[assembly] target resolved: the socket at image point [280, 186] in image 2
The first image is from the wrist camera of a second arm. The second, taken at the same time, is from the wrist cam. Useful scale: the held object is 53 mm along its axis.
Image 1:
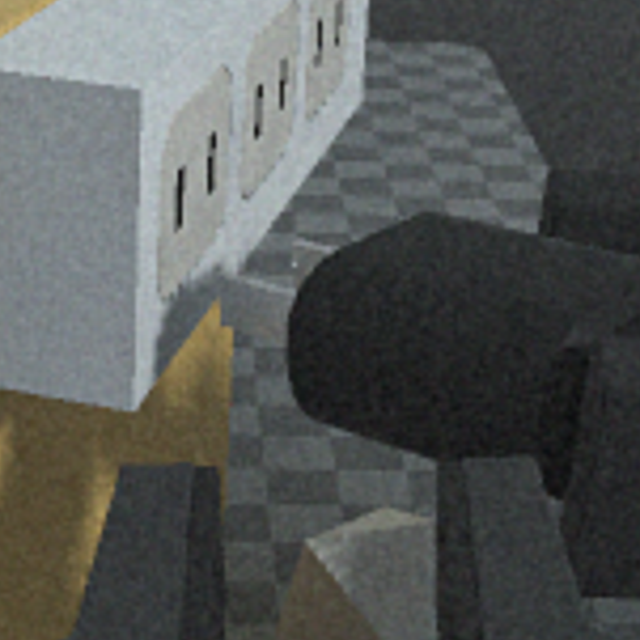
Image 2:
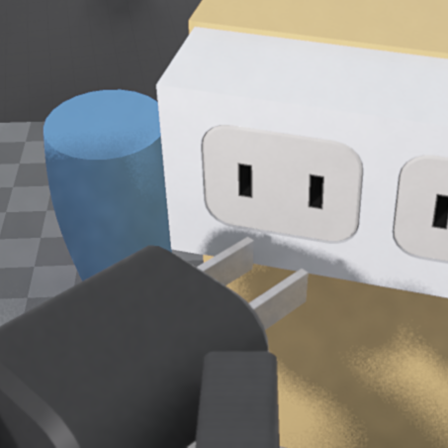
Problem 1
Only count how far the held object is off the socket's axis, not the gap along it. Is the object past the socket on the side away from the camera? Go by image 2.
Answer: Yes

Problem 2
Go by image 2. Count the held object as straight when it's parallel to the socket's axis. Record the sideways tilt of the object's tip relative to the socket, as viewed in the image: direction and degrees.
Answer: Right, 29°

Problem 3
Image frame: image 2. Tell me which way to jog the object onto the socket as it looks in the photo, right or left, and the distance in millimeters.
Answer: Left, 4.5 millimeters

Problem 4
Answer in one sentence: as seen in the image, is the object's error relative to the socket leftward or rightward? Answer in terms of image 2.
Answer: Its error is rightward.
